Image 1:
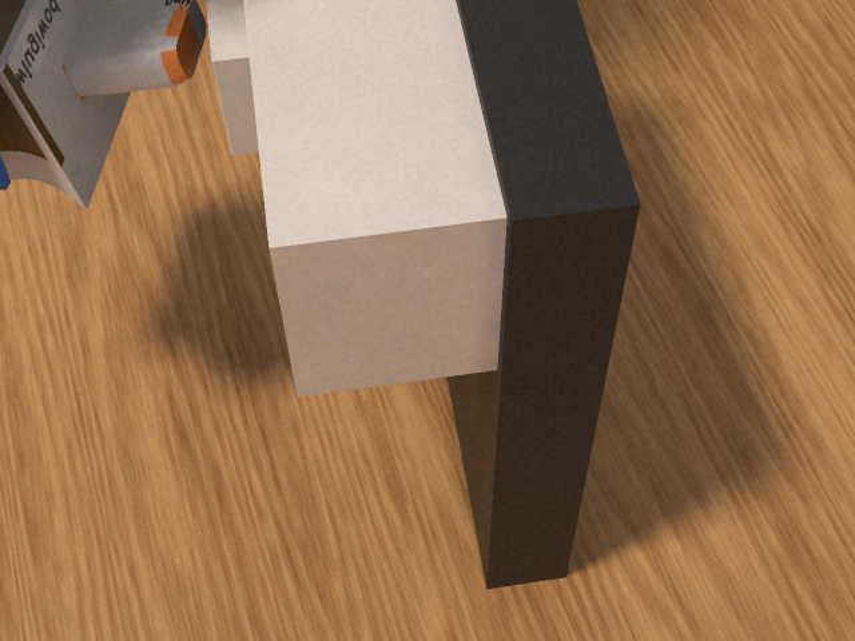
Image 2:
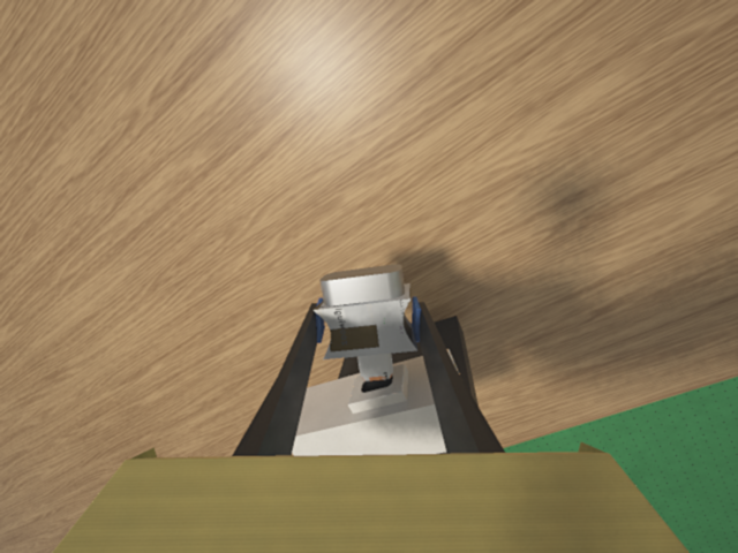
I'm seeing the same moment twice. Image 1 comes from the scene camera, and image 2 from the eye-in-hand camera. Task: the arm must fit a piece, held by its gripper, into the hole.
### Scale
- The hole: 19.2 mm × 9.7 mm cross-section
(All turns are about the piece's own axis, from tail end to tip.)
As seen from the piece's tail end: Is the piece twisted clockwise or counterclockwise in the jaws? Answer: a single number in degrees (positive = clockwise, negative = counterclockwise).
6.1
